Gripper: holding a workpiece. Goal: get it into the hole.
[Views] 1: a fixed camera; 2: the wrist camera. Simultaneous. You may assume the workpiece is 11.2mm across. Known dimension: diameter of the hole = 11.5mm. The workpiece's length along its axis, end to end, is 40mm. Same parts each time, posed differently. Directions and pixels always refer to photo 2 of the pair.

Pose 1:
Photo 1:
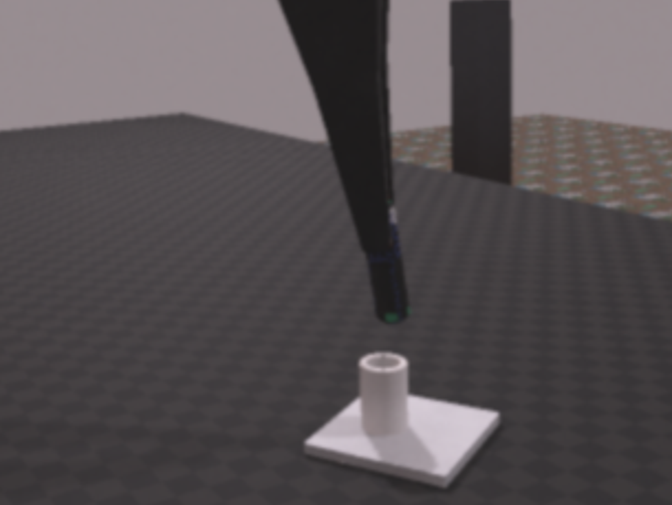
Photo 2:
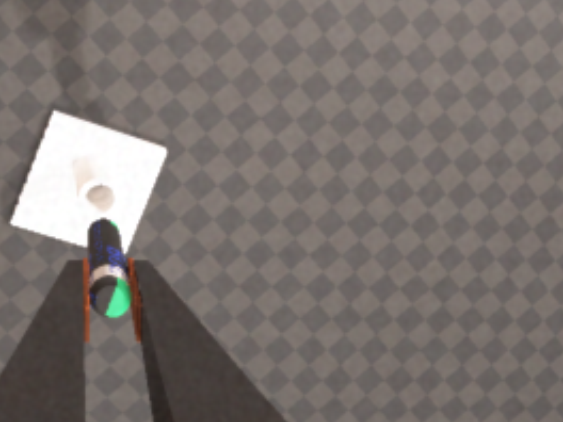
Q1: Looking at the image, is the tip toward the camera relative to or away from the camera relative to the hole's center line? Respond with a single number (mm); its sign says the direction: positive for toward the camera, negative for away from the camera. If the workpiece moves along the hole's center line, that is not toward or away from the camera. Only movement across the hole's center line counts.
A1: -3.3
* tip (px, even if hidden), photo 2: [103, 232]
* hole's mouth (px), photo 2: [99, 199]
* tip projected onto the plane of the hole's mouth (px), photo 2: [97, 209]
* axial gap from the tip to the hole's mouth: 14.8 mm

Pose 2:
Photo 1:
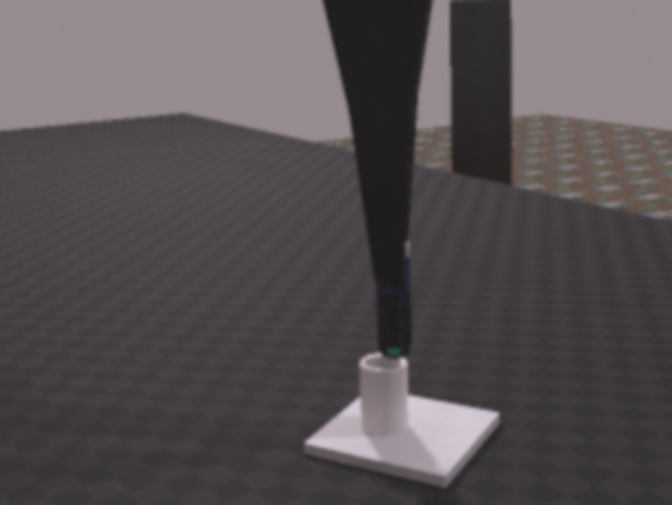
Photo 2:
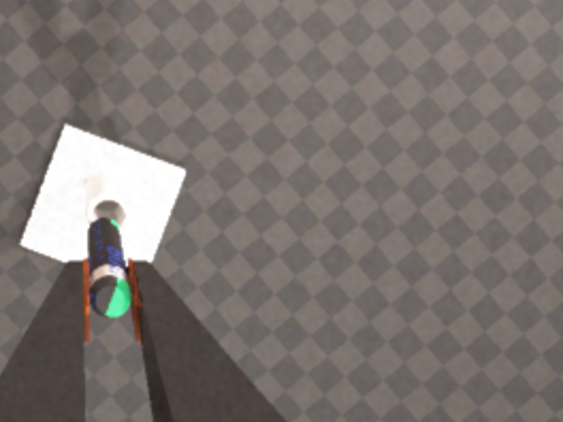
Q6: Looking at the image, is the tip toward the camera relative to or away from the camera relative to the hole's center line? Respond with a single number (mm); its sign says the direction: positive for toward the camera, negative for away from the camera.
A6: -3.7
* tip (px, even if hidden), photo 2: [103, 232]
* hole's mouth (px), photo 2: [108, 216]
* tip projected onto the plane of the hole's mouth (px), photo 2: [102, 227]
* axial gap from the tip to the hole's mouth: 3.3 mm
